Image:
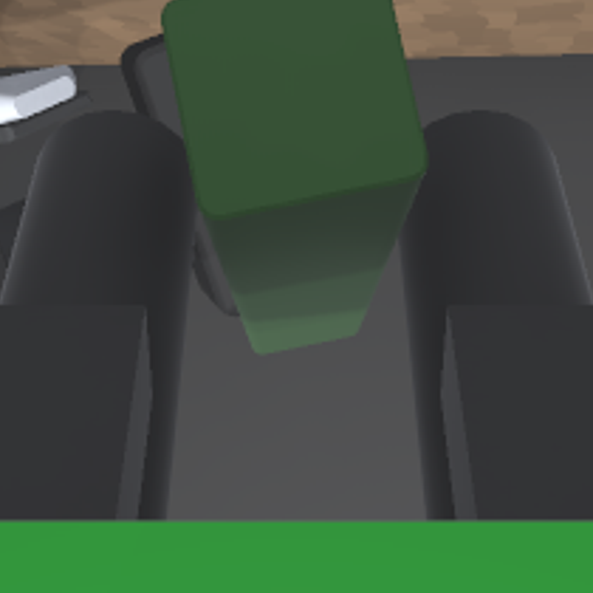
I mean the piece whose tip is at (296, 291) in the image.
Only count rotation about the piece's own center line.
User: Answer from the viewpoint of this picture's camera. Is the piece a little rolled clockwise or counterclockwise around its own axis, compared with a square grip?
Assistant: Counterclockwise
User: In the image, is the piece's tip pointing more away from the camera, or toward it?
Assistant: Away
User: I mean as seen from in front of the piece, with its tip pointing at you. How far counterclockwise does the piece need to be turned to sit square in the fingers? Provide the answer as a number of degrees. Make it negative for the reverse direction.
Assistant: 12
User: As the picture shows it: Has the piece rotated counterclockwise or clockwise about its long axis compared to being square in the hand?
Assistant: Counterclockwise
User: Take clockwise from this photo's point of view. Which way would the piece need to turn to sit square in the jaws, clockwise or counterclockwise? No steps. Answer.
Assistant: Clockwise
